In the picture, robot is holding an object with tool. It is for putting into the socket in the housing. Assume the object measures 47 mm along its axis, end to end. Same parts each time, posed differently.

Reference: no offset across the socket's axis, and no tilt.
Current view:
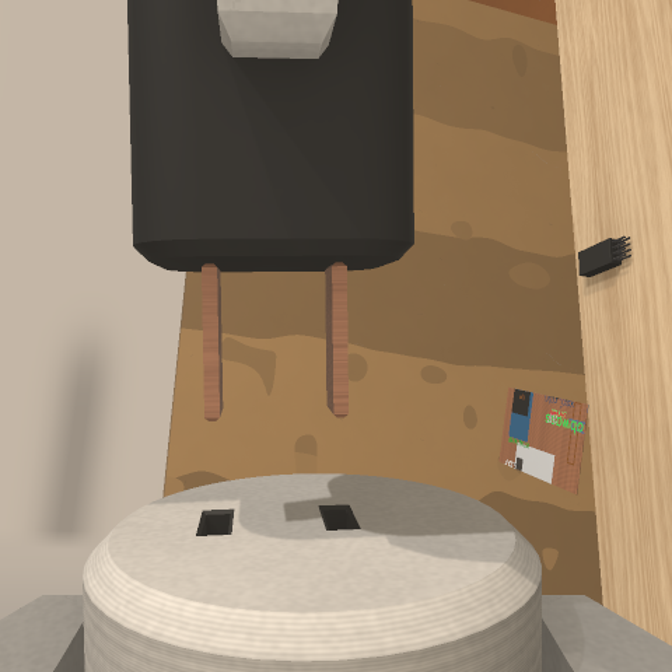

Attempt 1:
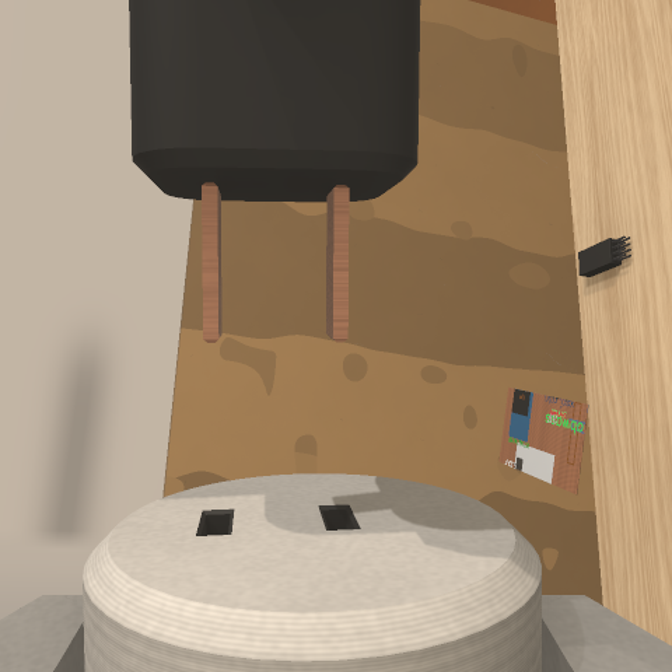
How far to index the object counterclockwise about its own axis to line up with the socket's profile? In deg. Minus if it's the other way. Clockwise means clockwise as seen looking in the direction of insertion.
0
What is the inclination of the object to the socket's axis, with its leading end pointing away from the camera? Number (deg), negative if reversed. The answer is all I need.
2

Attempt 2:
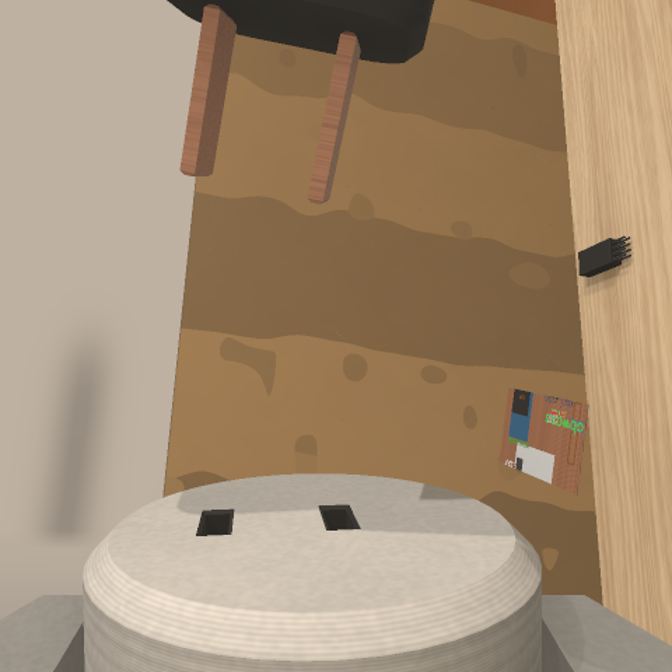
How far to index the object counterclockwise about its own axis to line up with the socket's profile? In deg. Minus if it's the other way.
11
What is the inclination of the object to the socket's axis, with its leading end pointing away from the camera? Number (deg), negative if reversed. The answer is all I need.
14
